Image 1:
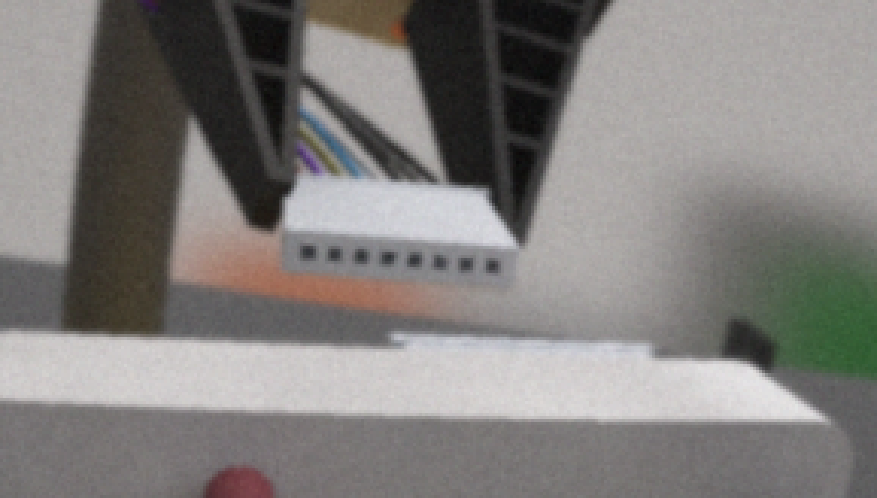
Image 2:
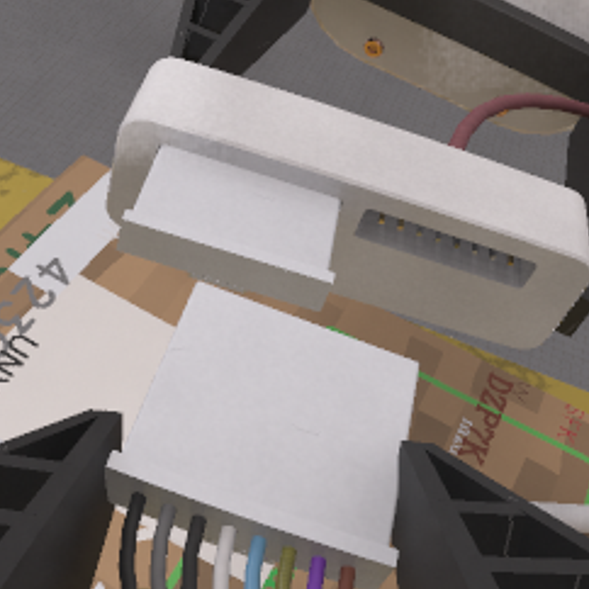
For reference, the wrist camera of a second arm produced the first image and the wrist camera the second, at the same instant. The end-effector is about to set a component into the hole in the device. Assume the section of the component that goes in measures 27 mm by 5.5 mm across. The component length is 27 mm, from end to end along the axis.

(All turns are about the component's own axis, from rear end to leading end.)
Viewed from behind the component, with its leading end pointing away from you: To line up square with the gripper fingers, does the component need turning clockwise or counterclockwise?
counterclockwise
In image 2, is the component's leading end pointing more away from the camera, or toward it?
away
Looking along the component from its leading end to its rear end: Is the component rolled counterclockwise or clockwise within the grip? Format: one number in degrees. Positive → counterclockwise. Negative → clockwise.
11
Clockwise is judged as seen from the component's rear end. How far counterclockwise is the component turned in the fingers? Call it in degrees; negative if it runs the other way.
-11
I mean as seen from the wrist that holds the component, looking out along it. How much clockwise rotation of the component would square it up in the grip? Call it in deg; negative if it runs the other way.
-11
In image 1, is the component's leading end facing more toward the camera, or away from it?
toward
